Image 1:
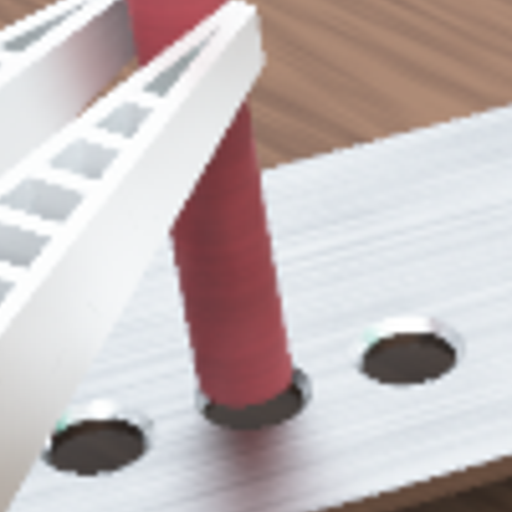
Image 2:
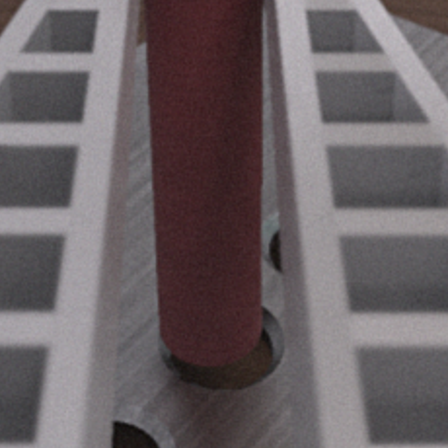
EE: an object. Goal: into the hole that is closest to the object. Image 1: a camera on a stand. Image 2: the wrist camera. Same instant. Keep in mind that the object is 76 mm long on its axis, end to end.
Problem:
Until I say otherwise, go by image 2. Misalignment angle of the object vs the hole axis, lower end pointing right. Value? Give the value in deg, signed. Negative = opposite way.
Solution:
1.0
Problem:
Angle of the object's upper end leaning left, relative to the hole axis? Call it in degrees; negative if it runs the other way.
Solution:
1.0
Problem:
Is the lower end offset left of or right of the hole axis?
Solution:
Left
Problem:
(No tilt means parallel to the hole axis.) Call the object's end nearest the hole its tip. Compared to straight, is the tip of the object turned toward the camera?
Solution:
No
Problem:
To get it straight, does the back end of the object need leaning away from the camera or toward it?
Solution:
Away from the camera
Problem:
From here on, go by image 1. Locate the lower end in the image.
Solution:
(245, 376)
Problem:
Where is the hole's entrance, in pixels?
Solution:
(253, 394)
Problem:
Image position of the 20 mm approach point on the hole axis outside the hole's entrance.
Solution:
(239, 280)
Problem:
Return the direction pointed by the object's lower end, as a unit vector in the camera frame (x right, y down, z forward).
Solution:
[0.00, 0.78, 0.63]
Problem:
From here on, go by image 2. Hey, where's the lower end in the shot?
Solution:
(210, 324)
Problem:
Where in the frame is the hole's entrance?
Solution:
(221, 340)
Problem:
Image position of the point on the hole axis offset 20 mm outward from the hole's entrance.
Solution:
(222, 222)
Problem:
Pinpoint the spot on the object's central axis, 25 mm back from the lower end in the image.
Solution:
(207, 178)
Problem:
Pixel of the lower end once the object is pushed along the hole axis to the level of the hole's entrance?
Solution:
(210, 337)
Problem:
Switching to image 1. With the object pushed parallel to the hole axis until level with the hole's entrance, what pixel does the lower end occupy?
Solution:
(246, 389)
